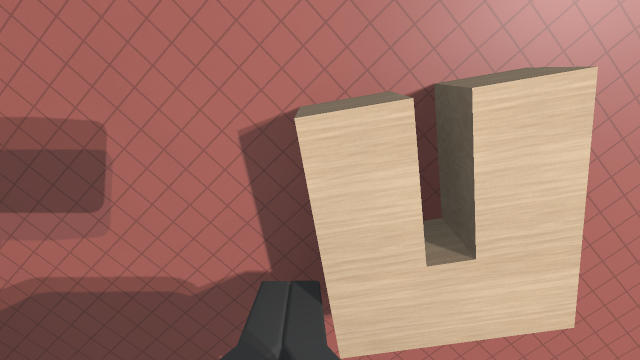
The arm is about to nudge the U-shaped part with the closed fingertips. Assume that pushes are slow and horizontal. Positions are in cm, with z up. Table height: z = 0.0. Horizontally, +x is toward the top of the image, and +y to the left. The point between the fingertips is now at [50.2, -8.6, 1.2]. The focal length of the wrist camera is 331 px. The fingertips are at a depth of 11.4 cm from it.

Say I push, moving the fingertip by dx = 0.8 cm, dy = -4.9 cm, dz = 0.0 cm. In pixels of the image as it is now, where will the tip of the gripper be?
[435, 277]

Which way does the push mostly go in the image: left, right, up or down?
right

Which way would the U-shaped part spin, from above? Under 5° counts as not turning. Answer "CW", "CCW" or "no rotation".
CCW
